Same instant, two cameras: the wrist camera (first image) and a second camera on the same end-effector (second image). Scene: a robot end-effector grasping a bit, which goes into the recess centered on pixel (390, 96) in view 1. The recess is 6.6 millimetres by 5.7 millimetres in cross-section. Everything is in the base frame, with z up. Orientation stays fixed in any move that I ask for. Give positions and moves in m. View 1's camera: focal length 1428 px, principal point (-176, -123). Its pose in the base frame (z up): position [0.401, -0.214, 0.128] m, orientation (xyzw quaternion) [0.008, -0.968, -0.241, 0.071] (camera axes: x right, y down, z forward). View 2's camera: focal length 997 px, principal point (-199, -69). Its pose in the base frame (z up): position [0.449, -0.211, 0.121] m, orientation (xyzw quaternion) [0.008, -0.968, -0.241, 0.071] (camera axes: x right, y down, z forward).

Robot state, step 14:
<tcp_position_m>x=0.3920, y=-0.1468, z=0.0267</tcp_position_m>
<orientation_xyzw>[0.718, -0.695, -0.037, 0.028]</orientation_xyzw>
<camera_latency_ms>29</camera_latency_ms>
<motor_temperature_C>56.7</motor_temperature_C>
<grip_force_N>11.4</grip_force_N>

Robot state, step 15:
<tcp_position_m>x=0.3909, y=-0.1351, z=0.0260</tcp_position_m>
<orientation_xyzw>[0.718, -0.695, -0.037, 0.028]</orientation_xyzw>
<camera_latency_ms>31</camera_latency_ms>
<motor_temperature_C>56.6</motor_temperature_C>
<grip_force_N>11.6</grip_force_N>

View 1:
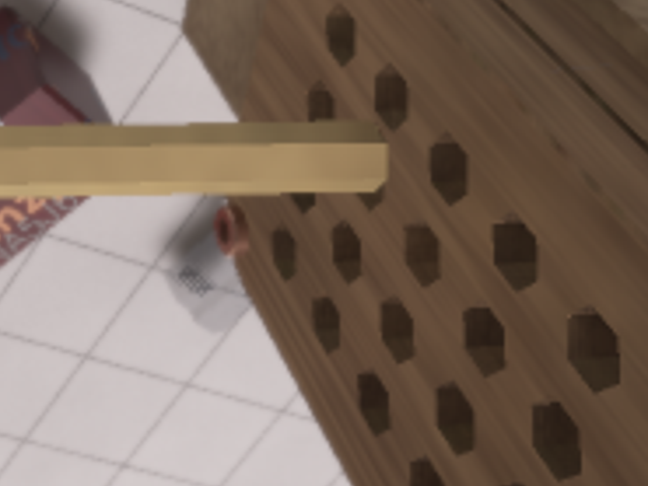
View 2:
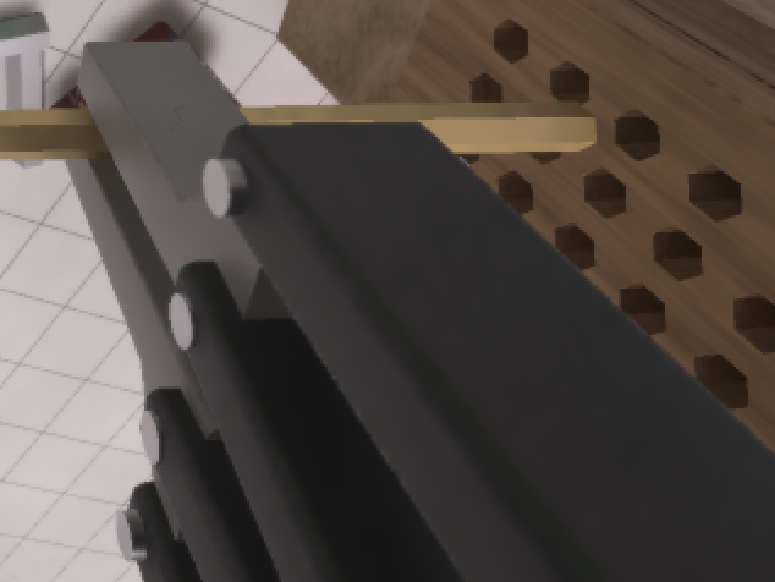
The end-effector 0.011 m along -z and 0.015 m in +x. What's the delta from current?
x=0.0150, y=0.0000, z=-0.0110
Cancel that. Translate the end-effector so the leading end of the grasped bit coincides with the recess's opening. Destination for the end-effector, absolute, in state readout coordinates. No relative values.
x=0.3861, y=-0.1358, z=0.0187
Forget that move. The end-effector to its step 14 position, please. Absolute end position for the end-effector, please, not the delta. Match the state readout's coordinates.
x=0.3920, y=-0.1468, z=0.0267
